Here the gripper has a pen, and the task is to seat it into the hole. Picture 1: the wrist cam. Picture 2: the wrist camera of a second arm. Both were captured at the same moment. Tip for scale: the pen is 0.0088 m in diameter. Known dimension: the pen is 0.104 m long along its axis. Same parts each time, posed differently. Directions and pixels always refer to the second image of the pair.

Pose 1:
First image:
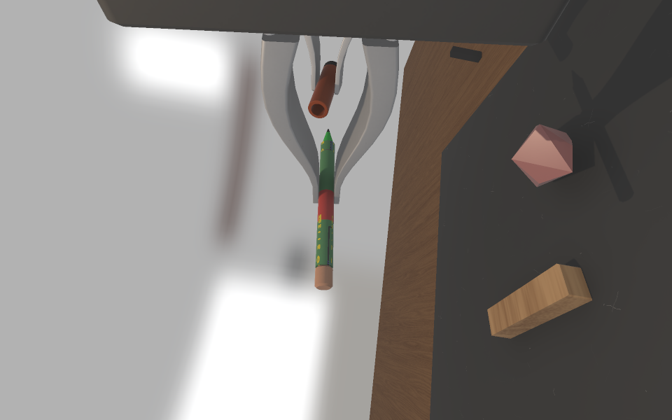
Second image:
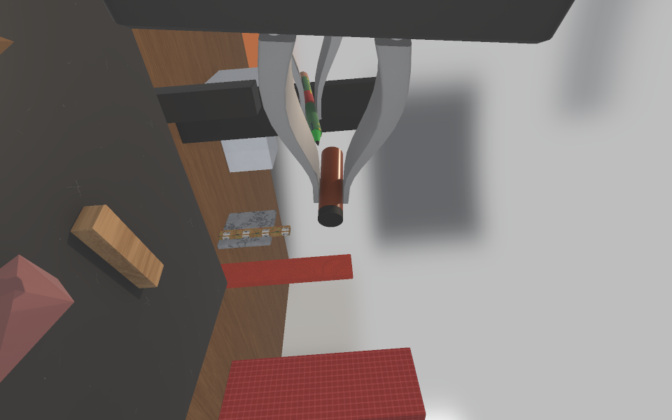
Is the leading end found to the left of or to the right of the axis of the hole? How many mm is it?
Left, 9.4 mm

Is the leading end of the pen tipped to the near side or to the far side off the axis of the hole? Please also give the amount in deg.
Near side, 7 degrees

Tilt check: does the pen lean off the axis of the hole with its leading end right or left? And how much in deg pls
Right, 10 degrees
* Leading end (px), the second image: (318, 145)
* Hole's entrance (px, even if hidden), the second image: (332, 154)
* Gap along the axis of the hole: 12.8 mm

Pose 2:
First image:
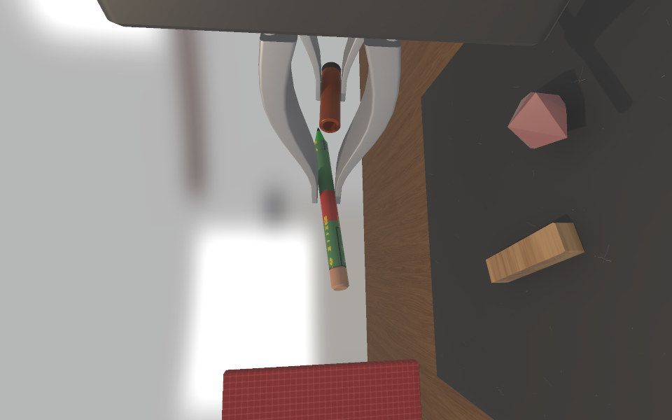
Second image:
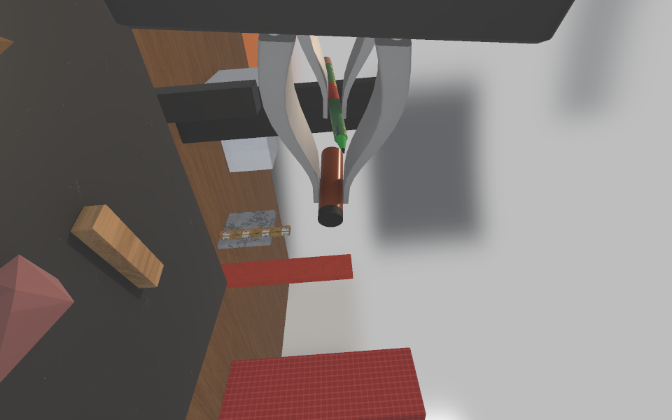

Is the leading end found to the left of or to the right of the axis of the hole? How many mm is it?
Right, 7.3 mm

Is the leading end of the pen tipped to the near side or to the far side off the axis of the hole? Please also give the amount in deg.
Far side, 3 degrees

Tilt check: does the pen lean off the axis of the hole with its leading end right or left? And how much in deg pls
Right, 8 degrees
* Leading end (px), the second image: (343, 153)
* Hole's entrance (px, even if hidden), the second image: (332, 154)
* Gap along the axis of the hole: 1.6 mm
